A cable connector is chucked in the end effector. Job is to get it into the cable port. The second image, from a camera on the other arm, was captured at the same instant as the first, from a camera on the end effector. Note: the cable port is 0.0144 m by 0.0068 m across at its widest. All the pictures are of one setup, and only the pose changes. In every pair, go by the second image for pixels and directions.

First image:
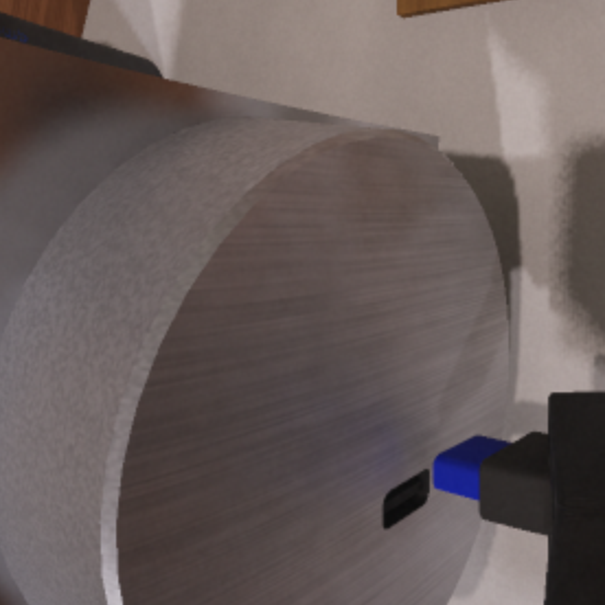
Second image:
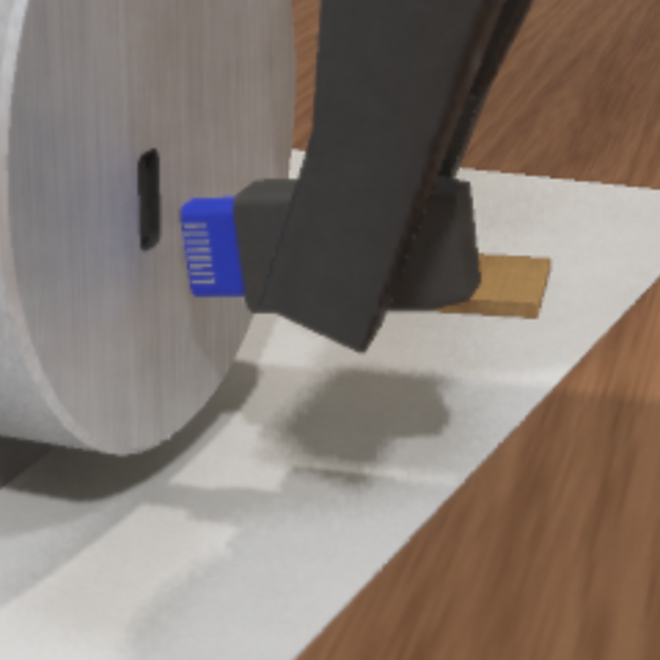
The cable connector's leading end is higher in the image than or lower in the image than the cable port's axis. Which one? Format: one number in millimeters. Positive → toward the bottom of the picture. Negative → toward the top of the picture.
+6.1
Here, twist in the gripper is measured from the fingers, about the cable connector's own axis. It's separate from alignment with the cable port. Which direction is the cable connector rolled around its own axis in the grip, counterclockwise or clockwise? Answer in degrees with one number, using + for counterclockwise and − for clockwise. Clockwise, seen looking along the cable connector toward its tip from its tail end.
-10
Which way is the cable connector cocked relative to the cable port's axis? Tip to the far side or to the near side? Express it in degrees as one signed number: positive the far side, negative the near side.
-1
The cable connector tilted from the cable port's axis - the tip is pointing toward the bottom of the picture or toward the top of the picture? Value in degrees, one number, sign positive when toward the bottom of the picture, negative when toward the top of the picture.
+7
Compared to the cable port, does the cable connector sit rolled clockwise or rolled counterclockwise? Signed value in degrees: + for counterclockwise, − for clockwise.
+1
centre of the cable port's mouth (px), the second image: (149, 200)
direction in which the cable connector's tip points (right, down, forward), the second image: [-0.93, 0.05, 0.38]

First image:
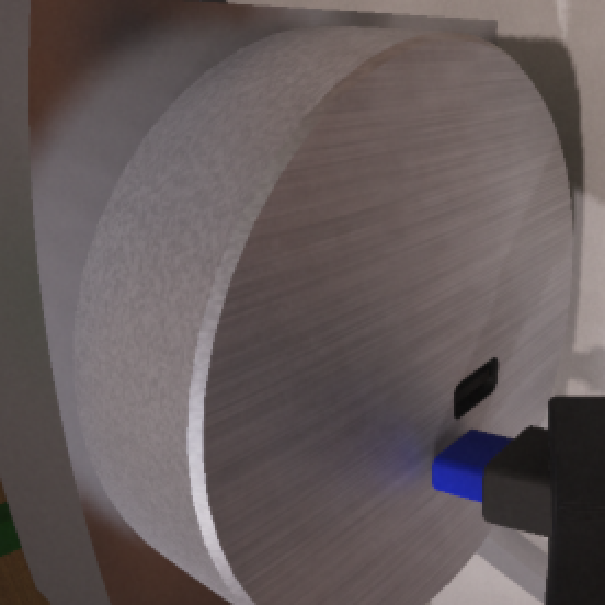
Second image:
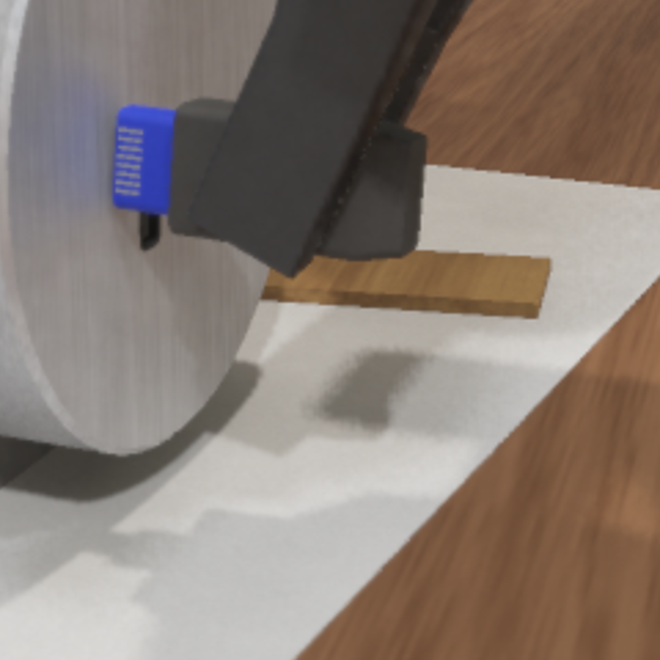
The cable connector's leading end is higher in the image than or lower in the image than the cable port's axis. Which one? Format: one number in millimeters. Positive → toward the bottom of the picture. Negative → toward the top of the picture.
-5.7
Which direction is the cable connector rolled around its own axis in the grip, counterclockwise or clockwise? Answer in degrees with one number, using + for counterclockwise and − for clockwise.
-5
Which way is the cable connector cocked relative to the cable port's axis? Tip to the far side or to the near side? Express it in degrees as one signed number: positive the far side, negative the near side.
-3
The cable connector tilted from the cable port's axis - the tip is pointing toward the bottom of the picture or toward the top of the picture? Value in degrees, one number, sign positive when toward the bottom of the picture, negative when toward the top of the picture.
-2
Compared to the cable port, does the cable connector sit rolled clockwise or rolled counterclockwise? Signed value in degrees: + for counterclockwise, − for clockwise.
-5
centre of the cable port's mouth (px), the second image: (149, 200)
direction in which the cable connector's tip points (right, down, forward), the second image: [-0.93, -0.12, 0.34]

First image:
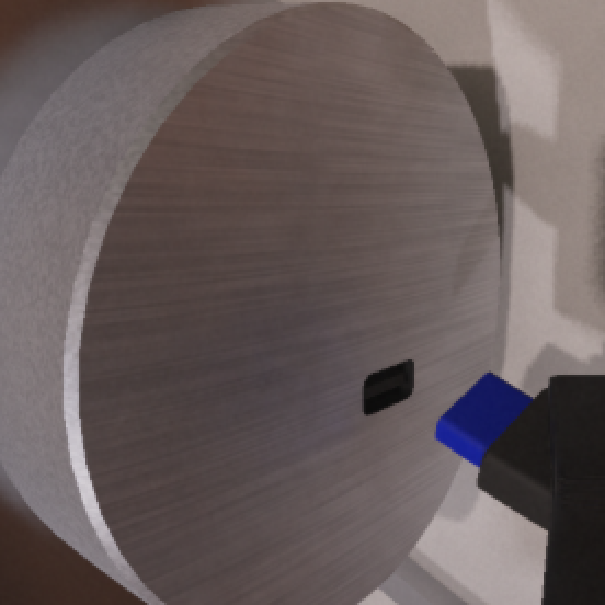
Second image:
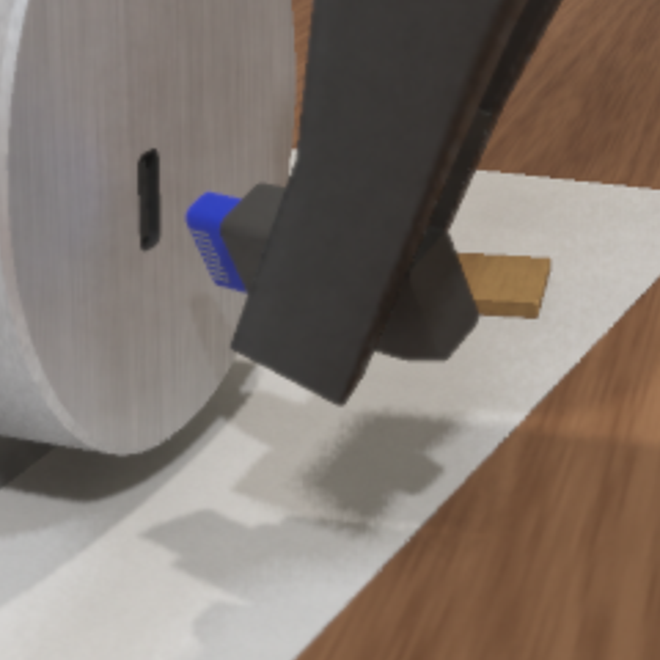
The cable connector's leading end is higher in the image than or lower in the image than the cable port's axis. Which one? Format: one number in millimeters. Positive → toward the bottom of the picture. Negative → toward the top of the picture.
+4.5
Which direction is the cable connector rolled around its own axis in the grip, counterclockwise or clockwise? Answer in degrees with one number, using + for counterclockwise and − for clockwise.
+16
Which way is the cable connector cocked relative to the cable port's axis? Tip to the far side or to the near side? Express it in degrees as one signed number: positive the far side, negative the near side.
+21
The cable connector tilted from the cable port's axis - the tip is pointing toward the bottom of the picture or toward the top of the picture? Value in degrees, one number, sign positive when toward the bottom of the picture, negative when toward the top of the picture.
-6
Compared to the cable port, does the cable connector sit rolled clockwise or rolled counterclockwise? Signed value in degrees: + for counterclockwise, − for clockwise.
+27
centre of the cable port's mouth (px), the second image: (149, 200)
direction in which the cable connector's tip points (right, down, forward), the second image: [-0.71, -0.13, 0.70]
